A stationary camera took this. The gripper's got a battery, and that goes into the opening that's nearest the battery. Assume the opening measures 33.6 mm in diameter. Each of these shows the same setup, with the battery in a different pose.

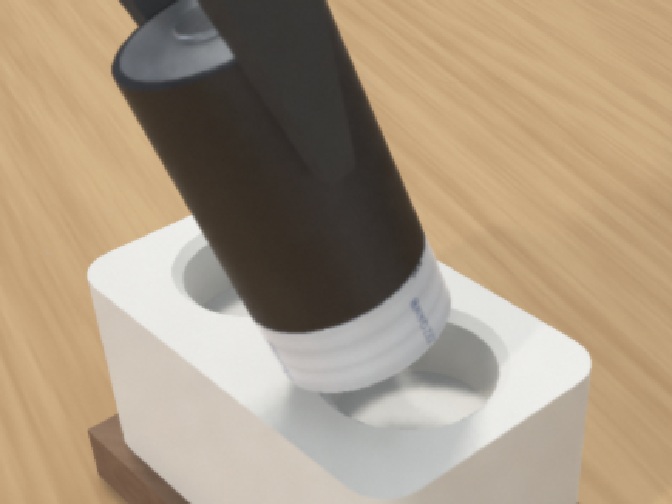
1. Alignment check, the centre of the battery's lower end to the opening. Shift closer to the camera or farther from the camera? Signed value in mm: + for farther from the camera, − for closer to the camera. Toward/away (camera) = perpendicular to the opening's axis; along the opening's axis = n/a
4.3

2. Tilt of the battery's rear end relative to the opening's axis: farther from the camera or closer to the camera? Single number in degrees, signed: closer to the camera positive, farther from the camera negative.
2

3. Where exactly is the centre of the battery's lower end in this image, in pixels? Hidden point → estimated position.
[363, 326]

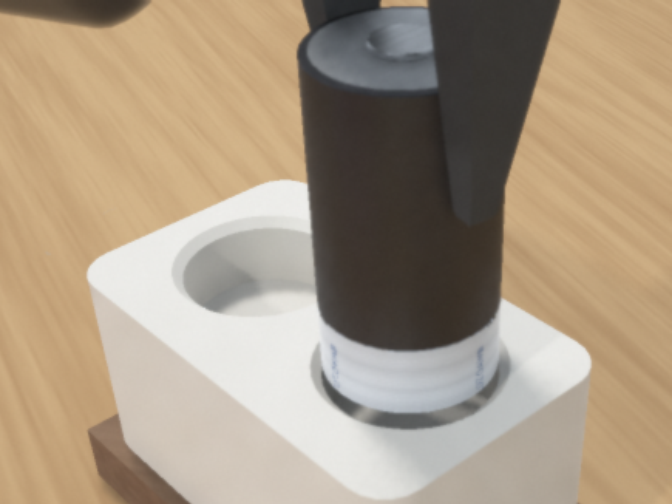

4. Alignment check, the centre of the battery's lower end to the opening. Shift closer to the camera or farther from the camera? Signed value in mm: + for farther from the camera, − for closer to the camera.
0.0

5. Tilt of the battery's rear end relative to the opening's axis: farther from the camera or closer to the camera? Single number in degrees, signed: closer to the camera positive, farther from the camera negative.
0

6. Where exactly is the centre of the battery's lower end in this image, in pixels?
[410, 356]

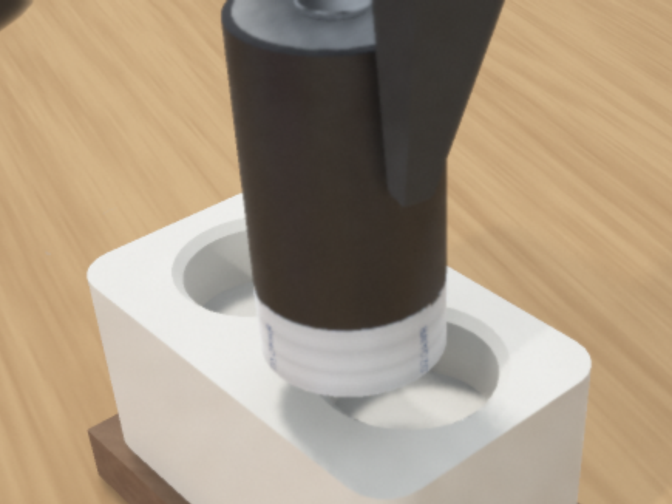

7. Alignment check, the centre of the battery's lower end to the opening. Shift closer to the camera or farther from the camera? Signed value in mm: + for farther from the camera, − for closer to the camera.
5.7

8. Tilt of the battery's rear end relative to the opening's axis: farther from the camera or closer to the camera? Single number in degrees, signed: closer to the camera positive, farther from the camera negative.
0

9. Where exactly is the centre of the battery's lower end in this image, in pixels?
[354, 338]

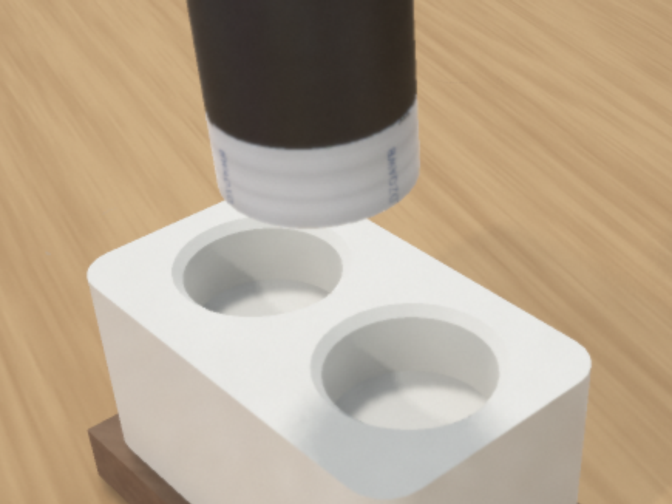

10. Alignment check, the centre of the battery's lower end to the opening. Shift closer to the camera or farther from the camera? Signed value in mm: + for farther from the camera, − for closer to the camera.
1.7

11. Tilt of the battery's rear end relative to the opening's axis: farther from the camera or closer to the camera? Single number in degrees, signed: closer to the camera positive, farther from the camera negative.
2

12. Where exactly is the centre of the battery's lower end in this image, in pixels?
[319, 172]
